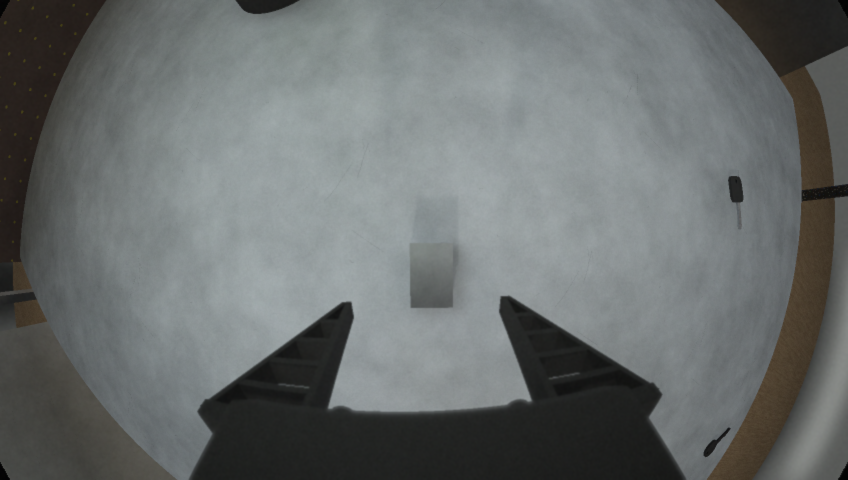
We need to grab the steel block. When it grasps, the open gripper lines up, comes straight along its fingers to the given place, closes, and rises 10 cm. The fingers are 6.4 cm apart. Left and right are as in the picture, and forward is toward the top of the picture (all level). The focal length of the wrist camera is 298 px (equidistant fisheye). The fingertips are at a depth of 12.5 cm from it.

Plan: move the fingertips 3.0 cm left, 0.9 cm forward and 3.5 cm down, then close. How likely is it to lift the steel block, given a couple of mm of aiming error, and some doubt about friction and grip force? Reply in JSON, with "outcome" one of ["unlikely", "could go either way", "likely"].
{"outcome": "unlikely"}
